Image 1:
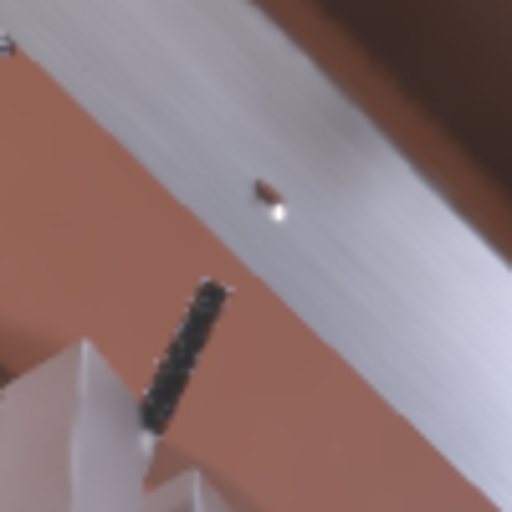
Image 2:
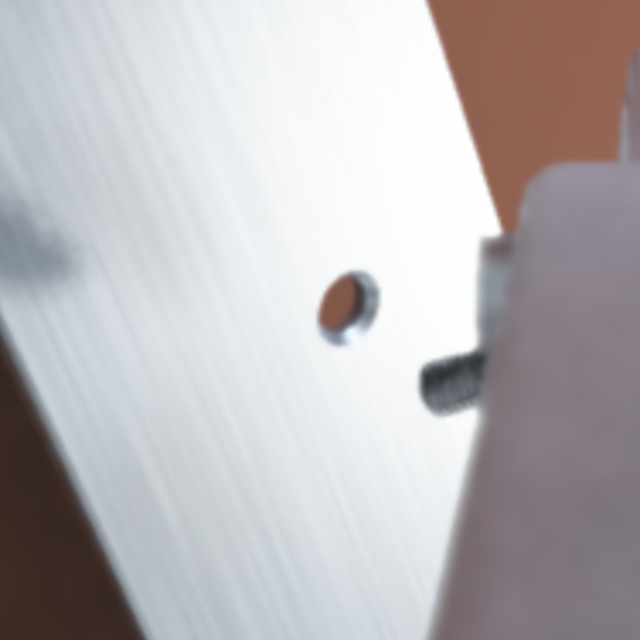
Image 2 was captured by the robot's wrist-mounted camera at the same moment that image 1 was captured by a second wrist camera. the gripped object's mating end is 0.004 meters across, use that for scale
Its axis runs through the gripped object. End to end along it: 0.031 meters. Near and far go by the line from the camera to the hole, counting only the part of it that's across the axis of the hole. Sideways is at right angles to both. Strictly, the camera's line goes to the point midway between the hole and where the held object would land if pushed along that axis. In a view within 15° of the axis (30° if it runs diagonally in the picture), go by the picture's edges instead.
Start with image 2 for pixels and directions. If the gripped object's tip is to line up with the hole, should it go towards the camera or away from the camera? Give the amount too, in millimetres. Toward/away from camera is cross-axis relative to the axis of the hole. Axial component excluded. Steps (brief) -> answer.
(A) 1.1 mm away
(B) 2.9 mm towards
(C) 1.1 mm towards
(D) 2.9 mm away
Image 2: tip at (434, 389), hole at (349, 308)
Image 1: tip at (217, 282), hole at (265, 198)
Let g be the gap along the axis, d the offset away from image 2's camera, and s the offset downward in image 2
s ≈ 2.5 mm
In image 2 it looks 7.3 mm out along the axis: 0.7 g + 0.71 d - 0.01 s = 7.3
In image 1 it looks 1.6 mm across the axis (right is positive): -0.91 d - 0.4 s = 1.6
Solving: g = 13.4 mm, d = -2.9 mm
=> D
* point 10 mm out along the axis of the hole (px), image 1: (213, 262)
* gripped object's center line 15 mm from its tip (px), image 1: (153, 415)
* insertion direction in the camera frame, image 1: [0.59, -0.65, 0.48]
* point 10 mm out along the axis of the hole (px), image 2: (445, 352)
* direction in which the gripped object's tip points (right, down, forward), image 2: [-0.83, 0.29, 0.48]
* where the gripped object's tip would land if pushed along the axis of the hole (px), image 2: (306, 328)
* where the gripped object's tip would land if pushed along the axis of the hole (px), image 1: (287, 195)
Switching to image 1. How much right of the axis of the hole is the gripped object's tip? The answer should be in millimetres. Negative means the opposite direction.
1.6
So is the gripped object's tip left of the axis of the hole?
no
